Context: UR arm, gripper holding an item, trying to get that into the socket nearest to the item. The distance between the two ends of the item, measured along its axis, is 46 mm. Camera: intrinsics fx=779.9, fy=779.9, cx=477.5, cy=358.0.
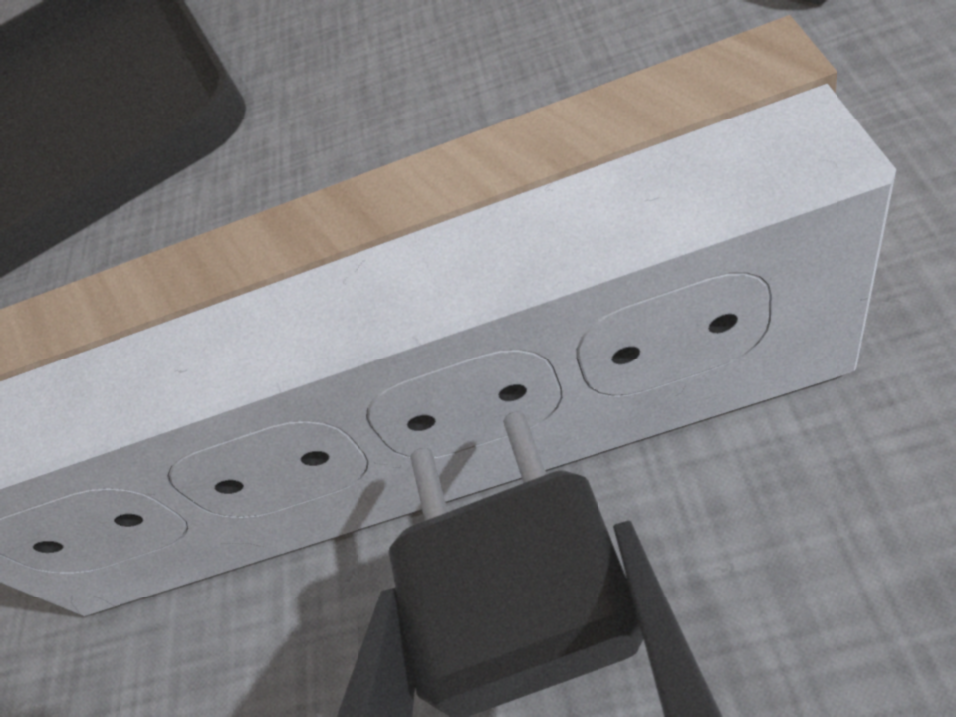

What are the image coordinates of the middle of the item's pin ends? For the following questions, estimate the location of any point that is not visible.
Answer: (466, 435)
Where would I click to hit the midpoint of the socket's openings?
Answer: (466, 408)
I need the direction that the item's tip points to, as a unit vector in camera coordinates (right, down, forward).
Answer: [-0.25, -0.75, 0.62]
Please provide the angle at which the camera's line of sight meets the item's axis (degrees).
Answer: 57°
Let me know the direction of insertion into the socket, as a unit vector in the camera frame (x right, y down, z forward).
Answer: [-0.19, -0.78, 0.60]
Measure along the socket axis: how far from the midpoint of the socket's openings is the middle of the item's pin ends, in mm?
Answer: 6.4 mm
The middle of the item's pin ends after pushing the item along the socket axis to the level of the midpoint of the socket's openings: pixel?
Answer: (460, 407)
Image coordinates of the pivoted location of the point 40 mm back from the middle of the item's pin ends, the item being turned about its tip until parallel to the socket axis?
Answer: (512, 644)
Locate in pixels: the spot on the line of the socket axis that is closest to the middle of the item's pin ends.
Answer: (472, 435)
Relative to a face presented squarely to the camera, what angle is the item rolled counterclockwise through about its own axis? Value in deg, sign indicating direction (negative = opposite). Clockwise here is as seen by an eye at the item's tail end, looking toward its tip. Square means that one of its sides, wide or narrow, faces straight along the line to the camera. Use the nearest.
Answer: +8
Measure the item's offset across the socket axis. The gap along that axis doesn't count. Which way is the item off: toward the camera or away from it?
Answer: Toward the camera, 0.6 mm.
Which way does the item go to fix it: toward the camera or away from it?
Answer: Away from the camera, 0.6 mm.
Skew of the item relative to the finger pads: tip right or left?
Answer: Left
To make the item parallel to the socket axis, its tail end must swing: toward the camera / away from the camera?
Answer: Away
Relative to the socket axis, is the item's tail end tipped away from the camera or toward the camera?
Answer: Toward
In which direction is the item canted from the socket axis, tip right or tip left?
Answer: Left
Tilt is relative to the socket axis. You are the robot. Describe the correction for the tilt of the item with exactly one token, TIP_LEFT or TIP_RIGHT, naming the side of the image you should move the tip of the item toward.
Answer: TIP_RIGHT
